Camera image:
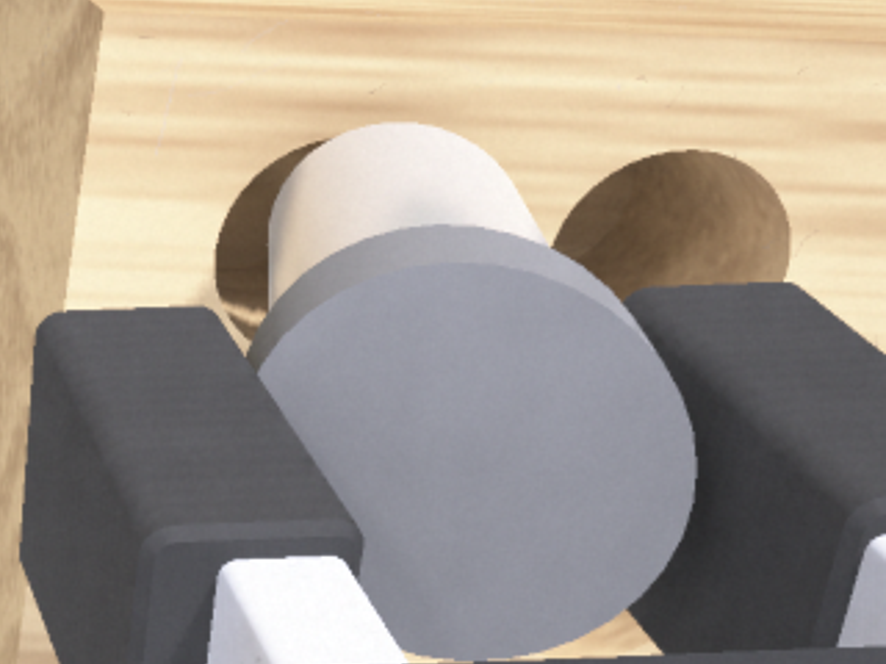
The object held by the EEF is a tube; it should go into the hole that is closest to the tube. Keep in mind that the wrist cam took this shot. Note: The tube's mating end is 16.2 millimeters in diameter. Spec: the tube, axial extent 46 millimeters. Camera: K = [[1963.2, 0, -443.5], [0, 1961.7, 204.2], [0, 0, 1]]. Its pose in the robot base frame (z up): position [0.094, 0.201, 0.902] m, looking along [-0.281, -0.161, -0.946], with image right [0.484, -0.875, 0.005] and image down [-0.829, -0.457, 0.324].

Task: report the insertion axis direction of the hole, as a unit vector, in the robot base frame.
[0.00, 0.00, -1.00]

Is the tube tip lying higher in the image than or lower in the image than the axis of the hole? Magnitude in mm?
Higher, 3 mm

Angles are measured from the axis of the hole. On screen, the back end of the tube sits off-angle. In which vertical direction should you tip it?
Down

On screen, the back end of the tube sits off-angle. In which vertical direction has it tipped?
Up

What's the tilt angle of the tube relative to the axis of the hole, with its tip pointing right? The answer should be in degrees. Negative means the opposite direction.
+19

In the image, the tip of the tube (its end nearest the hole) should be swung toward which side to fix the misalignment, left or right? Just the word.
left

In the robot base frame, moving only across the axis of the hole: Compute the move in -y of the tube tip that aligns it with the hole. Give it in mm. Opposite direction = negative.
0
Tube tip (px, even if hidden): (394, 236)
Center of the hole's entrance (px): (336, 253)
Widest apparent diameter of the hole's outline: 254 px
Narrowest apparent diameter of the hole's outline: 218 px
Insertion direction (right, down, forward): [0.00, -0.32, 0.95]
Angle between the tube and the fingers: 23°
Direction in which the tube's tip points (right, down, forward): [0.33, -0.21, 0.92]
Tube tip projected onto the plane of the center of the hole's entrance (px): (369, 216)
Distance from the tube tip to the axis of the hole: 3 mm
